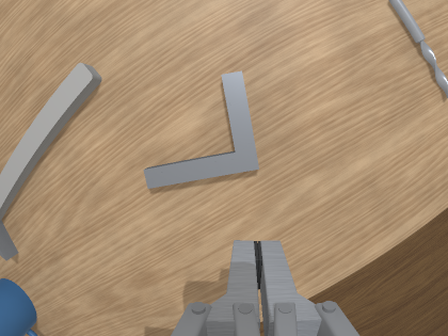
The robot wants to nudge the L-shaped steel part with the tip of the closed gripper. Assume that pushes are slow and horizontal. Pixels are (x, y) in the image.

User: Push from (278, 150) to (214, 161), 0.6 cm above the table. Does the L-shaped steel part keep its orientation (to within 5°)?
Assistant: No.
